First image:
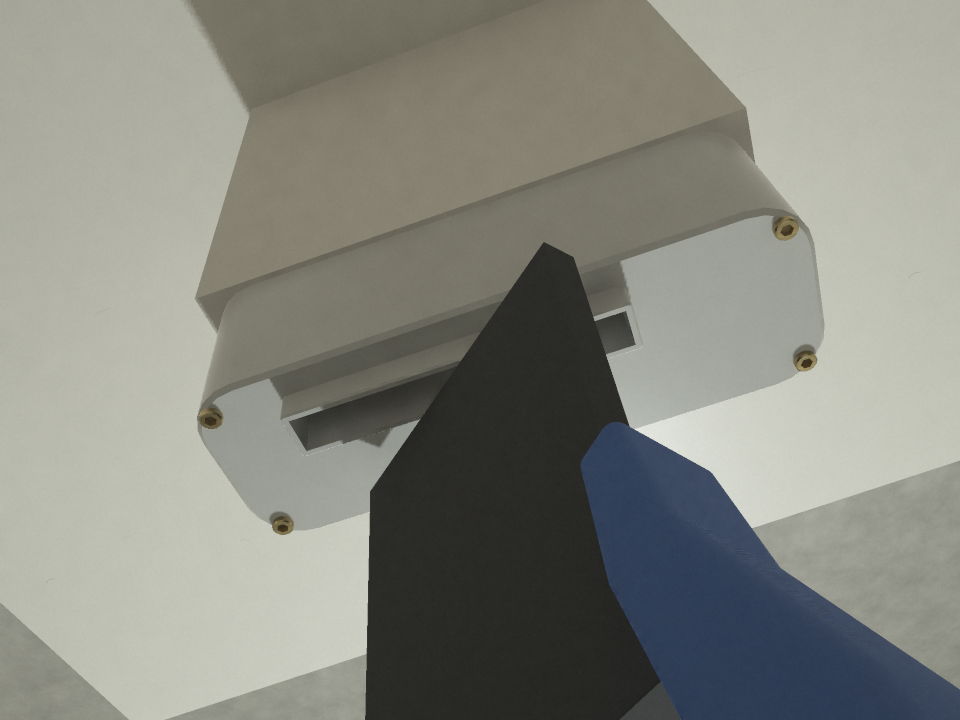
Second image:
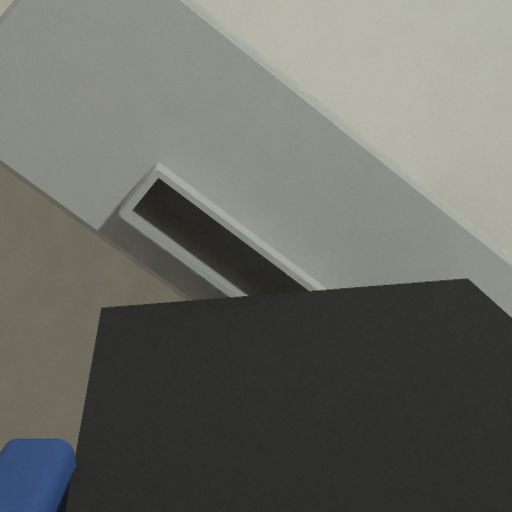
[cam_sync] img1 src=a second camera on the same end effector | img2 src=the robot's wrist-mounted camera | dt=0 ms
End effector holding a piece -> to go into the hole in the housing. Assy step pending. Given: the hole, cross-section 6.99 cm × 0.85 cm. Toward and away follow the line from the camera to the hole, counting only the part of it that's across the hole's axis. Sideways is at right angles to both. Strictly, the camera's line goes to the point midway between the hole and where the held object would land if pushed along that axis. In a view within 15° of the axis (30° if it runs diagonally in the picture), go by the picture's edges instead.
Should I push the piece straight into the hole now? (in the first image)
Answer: No. Roll the piece 41° clockwise, as seen from its rear end. Then guide it straight in.
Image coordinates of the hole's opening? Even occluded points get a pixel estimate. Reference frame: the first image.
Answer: (460, 383)
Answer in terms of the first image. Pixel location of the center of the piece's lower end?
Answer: (463, 382)
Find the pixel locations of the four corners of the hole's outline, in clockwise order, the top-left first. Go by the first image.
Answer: (288, 421), (626, 310), (635, 344), (306, 451)
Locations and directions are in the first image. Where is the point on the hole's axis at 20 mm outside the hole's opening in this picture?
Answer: (469, 449)
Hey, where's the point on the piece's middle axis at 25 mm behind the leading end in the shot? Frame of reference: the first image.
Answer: (473, 469)
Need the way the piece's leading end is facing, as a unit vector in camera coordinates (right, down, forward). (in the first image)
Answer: [-0.09, -0.58, 0.81]
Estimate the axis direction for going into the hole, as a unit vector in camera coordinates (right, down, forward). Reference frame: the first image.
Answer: [-0.10, -0.58, 0.81]
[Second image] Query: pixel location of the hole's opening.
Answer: (294, 308)
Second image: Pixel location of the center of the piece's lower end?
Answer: (291, 309)
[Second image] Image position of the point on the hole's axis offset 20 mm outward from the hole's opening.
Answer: (309, 342)
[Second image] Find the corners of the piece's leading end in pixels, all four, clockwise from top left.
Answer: (101, 307), (467, 278), (467, 311), (103, 342)
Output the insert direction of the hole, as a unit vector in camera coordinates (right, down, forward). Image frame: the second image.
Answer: [-0.20, -0.09, 0.98]
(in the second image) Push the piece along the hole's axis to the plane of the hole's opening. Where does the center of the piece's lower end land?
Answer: (291, 308)
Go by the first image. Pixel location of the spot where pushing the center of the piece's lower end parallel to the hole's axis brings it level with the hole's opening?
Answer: (463, 381)
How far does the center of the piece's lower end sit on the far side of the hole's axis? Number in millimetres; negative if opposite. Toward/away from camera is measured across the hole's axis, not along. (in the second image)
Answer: -0.4
